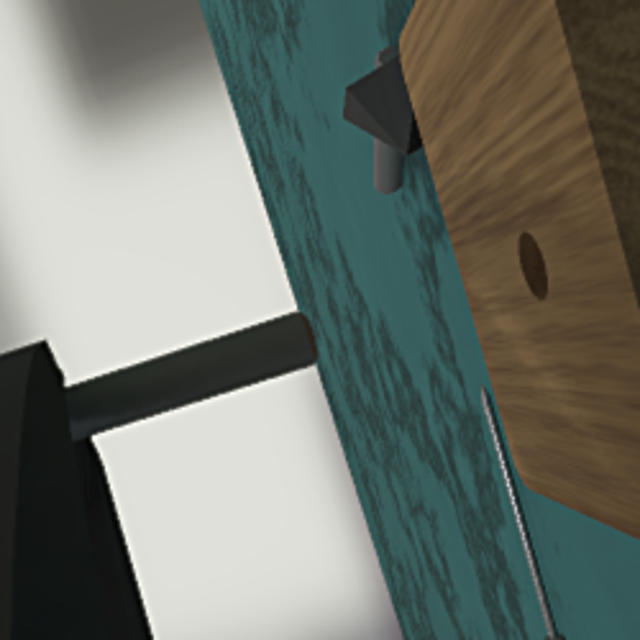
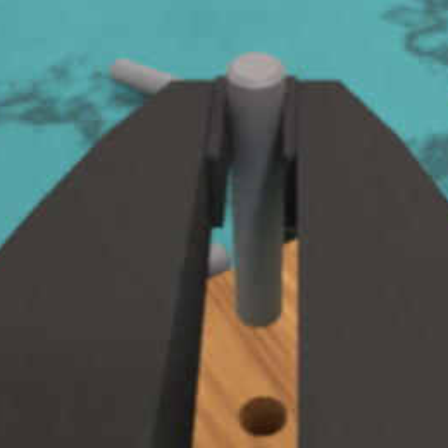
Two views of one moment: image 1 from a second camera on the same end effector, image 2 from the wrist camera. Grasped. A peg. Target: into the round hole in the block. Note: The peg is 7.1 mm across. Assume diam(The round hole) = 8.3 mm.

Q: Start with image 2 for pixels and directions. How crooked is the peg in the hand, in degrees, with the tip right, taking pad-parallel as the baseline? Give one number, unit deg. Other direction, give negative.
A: -1
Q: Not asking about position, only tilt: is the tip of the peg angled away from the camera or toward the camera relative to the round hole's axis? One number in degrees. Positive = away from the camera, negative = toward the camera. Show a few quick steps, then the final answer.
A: Tip at [259, 312]
30 mm back along its center line: [257, 164]
If it were straight, that would be at [253, 158]
The difference has a component of 6.3 px toward the camera
At about 4.73 px/mm, that's 6.3 / 4.73 = 1.3 mm
Its rear end leans asin(1.3 / 30) = 2° that way, so its tip points away from the camera
Answer: 2
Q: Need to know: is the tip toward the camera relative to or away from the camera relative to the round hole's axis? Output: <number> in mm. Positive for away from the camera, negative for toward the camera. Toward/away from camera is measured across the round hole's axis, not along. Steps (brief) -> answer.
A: Image 2: tip at [259, 312], round hole at [263, 416]
Image 1: tip at [311, 336], round hole at [532, 266]
Let g be the gap along the axis, d the offset away from image 2's camera, and s the offset to the right in image 2
s ≈ 0.0 mm
In image 2 it looks 15.2 mm out along the axis: 0.59 g + 0.81 d = 15.2
In image 1 it looks 24.9 mm out along the axis: 0.96 g + 0.25 d - 0.14 s = 24.9
Solving: g = 26.0 mm, d = -0.2 mm
Answer: -0.2
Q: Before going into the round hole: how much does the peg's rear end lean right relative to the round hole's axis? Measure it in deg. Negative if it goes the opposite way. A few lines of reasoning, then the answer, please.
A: Tip at [259, 312]
30 mm back along its center line: [257, 164]
If it were straight, that would be at [253, 158]
The difference has a component of 3.4 px right
At about 7.67 px/mm, that's 3.4 / 7.67 = 0.4 mm
Its rear end leans asin(0.4 / 30) = 1° that way, so its tip points left
Answer: 1
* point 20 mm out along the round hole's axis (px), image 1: [360, 320]
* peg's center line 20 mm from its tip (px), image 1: [155, 386]
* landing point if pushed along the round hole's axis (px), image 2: [263, 416]
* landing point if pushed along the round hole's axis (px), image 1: [533, 266]
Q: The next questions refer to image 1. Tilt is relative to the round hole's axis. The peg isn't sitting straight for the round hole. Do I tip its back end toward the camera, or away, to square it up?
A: Away
